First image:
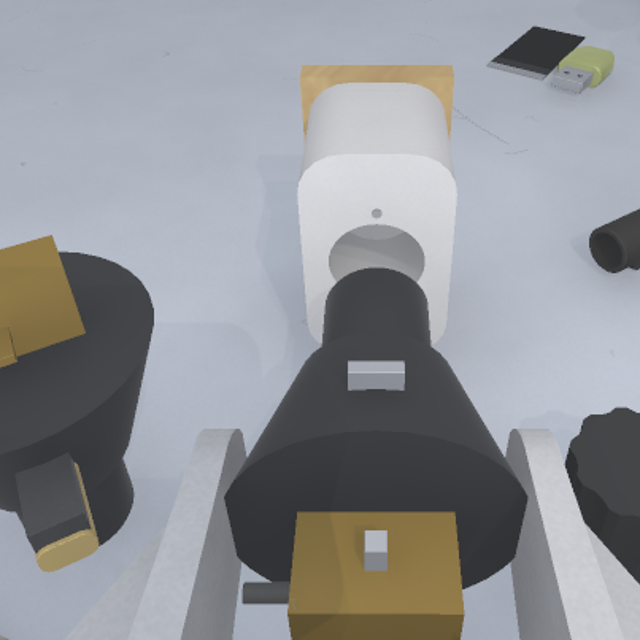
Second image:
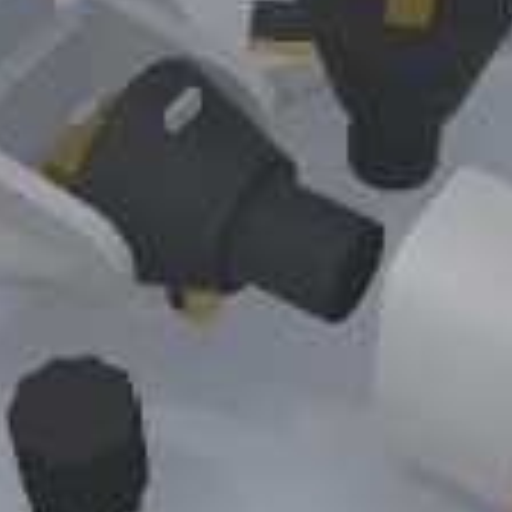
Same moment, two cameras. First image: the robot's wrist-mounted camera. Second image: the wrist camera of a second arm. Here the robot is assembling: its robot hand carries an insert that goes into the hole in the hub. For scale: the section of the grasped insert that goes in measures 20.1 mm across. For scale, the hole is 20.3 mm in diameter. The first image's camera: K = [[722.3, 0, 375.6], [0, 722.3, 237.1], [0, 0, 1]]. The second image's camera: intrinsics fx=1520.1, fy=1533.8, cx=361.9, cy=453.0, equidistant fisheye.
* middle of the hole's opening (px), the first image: (376, 262)
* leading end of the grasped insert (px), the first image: (376, 304)
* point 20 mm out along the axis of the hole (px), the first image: (376, 330)
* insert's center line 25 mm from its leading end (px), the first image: (376, 406)
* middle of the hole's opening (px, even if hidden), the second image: (421, 306)
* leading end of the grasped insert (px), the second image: (357, 274)
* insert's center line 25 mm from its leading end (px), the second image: (239, 216)
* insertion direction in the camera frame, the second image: [0.86, 0.45, -0.26]
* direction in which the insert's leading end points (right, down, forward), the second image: [0.86, 0.45, -0.25]
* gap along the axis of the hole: 12.9 mm
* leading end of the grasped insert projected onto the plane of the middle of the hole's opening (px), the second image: (421, 305)
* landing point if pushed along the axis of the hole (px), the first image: (376, 262)
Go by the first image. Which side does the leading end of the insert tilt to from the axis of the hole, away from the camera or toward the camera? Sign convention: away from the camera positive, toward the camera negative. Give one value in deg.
0
